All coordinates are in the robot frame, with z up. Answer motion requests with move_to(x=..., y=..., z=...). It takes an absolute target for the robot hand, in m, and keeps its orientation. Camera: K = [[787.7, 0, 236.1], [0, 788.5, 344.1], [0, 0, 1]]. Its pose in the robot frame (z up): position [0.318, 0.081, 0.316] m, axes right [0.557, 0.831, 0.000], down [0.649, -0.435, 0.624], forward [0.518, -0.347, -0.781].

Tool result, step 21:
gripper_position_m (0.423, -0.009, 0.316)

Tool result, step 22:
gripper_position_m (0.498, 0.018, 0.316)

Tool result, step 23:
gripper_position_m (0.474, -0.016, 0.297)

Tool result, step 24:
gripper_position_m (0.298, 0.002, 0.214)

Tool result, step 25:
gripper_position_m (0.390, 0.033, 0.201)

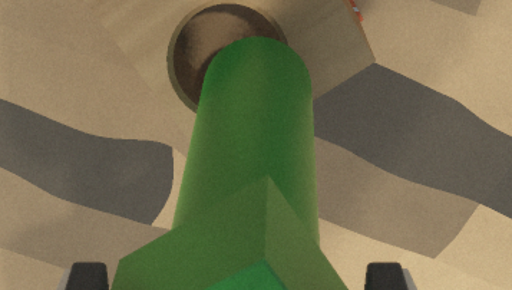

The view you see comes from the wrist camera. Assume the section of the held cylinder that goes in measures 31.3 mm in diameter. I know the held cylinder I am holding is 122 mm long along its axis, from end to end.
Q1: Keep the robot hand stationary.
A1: move_to(x=0.390, y=0.033, z=0.201)
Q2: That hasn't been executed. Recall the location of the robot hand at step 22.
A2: (0.498, 0.018, 0.316)
